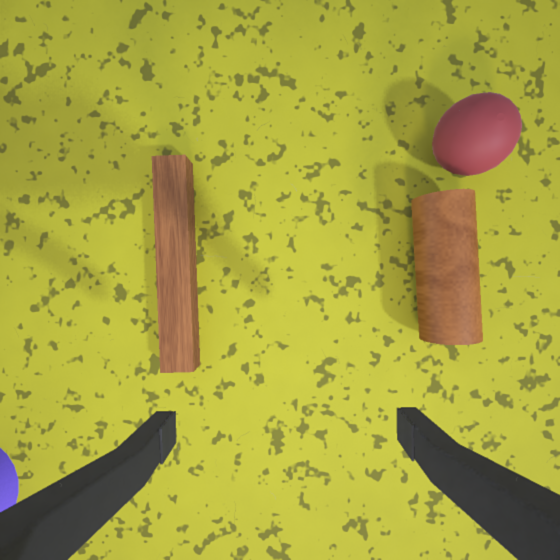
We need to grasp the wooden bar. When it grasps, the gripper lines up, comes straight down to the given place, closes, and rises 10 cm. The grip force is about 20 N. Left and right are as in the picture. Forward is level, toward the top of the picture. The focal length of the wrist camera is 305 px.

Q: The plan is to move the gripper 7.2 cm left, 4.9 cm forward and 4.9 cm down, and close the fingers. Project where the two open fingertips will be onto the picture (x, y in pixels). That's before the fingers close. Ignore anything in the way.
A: [79, 298] and [237, 295]

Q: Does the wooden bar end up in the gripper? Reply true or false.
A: false
